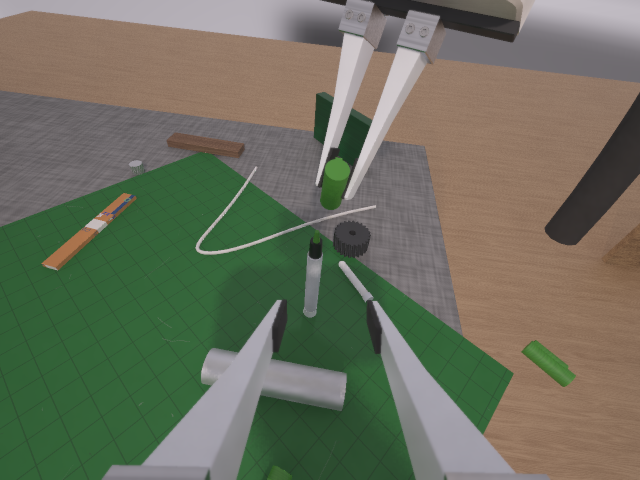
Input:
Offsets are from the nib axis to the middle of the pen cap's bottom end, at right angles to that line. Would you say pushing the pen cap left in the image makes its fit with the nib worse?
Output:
No
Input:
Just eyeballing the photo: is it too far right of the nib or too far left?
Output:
It's too far right.
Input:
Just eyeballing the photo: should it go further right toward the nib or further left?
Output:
It should go further left.
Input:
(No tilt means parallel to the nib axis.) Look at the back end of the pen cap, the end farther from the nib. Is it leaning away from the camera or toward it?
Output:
Toward it
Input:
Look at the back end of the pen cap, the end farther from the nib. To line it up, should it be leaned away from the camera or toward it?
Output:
Away
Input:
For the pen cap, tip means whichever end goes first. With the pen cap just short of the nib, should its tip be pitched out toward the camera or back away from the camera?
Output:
Out toward the camera
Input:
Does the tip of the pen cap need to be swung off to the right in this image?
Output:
Yes.
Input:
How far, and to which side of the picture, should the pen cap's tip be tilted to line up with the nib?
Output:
2° to the right
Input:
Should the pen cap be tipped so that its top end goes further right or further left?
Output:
left
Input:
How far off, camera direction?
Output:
11.2 mm too far from the camera.
